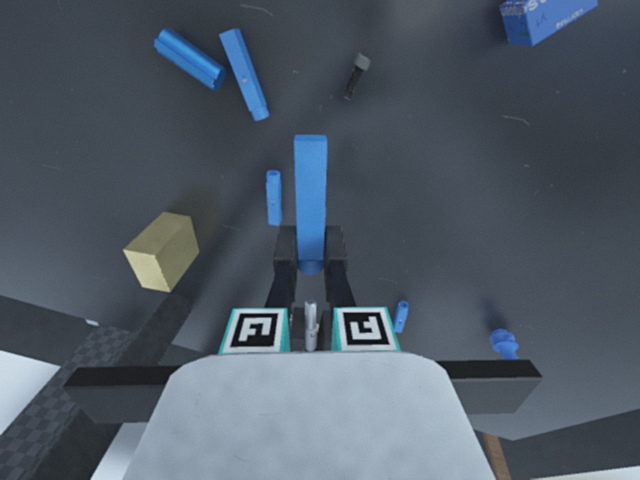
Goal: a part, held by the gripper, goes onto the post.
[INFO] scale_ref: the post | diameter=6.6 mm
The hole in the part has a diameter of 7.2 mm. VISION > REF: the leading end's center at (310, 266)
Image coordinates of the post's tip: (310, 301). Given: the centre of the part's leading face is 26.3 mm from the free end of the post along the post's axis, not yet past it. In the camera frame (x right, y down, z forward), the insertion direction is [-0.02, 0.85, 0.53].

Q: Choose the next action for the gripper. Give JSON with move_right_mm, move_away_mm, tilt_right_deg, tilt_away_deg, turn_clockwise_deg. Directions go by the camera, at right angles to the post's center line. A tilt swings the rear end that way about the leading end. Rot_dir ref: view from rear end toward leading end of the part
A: {"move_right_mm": 0.0, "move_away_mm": 0.0, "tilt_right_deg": 0, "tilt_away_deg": 0, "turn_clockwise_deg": 0}
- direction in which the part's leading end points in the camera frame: [-0.02, 0.85, 0.53]
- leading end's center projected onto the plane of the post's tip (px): (310, 301)
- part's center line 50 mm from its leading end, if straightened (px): (310, 174)
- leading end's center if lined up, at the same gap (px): (310, 266)
